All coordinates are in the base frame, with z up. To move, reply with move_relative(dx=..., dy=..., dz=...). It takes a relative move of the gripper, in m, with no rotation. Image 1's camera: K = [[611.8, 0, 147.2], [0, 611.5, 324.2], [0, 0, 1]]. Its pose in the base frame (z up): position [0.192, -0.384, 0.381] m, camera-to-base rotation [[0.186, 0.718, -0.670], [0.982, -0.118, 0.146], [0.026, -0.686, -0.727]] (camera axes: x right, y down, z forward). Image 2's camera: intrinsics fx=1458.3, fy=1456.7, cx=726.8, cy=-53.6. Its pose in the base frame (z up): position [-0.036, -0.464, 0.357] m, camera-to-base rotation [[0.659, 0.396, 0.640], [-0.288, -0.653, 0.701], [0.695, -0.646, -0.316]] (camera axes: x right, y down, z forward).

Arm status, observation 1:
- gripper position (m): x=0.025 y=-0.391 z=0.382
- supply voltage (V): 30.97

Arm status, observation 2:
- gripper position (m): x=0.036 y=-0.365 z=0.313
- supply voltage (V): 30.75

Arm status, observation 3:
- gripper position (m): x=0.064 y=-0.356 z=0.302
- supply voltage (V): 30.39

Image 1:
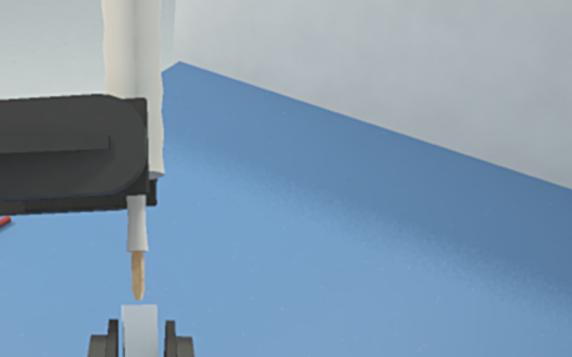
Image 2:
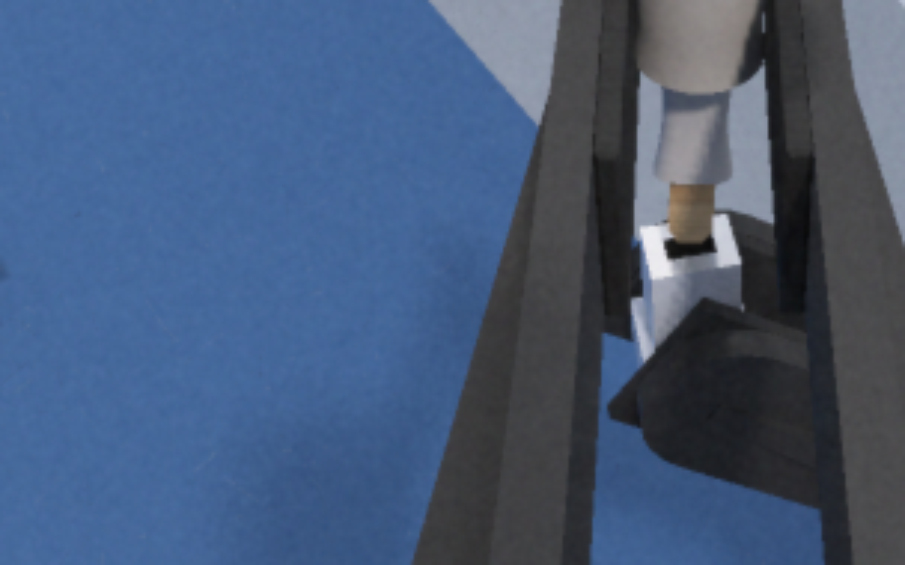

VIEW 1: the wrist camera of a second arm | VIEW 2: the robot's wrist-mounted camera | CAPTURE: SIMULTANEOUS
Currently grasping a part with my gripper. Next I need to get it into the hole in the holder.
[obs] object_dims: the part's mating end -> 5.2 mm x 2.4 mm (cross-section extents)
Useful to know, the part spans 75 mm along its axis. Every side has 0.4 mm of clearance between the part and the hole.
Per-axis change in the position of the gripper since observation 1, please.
x=0.039 y=0.035 z=-0.080
